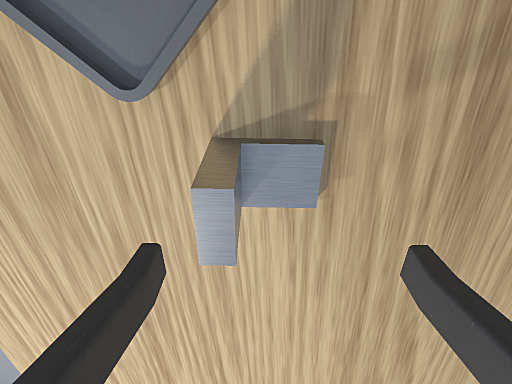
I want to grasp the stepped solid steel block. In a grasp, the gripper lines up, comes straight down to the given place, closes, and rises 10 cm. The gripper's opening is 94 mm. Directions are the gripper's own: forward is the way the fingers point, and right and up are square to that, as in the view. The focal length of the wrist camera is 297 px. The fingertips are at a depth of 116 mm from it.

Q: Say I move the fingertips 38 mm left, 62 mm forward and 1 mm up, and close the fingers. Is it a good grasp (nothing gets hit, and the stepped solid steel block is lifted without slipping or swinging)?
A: Yes
